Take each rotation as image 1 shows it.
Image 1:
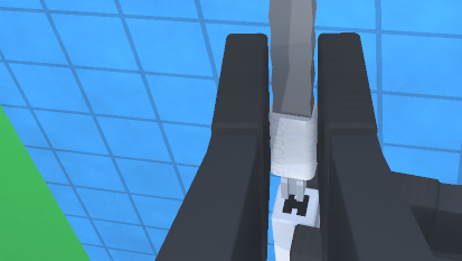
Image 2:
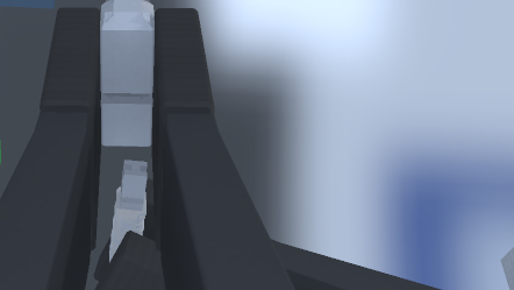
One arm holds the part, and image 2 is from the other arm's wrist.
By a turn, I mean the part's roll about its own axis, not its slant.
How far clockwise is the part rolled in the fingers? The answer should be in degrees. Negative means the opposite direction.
11
